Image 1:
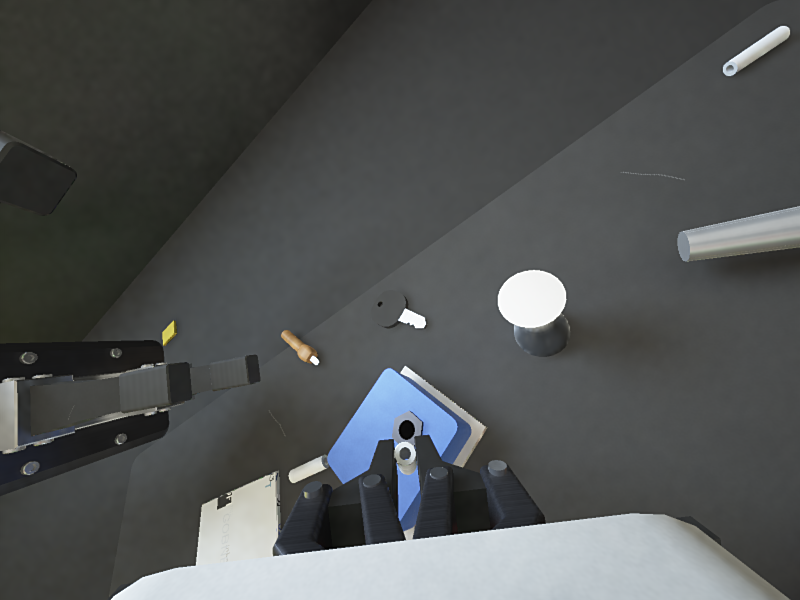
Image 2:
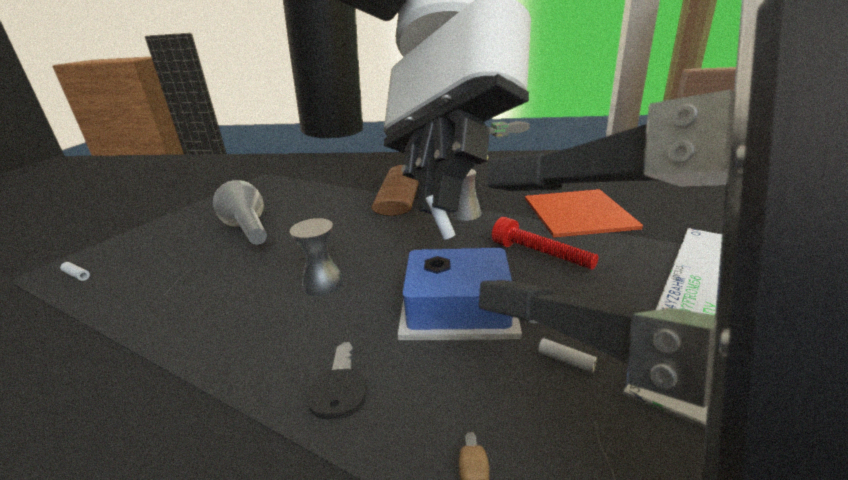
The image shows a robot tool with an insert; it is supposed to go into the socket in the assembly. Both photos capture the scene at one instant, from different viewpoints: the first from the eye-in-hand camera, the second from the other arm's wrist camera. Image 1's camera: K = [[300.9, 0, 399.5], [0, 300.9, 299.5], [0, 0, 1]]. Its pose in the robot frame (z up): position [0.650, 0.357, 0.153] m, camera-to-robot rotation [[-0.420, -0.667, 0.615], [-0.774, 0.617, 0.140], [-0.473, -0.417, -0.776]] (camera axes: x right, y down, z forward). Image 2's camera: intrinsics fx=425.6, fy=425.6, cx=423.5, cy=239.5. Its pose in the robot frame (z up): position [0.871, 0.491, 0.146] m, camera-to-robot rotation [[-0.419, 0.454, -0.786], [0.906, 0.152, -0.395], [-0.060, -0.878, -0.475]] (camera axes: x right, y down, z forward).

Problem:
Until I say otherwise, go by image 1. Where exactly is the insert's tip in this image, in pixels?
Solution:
(407, 464)
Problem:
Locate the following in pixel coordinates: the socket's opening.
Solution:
(406, 429)
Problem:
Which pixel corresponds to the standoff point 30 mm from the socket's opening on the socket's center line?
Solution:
(369, 422)
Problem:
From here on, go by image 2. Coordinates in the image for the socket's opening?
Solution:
(437, 263)
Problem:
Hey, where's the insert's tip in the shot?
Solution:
(449, 236)
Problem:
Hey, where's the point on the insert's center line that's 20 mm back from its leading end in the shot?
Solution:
(434, 203)
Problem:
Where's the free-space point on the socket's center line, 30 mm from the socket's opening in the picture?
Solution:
(434, 213)
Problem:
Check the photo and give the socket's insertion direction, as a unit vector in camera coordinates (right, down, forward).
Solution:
[0.06, 0.88, 0.47]
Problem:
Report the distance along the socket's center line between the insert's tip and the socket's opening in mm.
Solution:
9.6 mm
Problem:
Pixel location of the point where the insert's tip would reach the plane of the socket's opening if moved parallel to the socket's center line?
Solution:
(450, 251)
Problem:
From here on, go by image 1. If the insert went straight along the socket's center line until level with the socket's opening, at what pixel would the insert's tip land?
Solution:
(418, 464)
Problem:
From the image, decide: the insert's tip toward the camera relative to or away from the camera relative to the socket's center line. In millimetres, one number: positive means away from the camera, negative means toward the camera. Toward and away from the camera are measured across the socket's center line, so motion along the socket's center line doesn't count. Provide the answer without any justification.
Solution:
-6.4
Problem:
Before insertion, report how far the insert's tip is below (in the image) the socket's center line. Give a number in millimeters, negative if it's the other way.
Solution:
+12.8
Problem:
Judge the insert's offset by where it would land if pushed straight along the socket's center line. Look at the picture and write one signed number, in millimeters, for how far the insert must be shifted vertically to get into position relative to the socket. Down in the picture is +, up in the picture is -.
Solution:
-12.8 mm
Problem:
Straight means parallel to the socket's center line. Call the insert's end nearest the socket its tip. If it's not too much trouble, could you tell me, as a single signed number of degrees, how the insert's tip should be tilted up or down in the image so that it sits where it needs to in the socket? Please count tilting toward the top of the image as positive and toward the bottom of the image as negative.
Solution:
+10°
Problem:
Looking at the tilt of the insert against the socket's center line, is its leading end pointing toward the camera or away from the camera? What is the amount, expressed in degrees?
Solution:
Away, 24 degrees
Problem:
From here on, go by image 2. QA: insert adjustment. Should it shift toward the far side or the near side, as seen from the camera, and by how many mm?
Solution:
Near side, 12.2 mm
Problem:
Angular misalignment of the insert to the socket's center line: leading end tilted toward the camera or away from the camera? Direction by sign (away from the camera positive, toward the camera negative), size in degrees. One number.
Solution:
-16
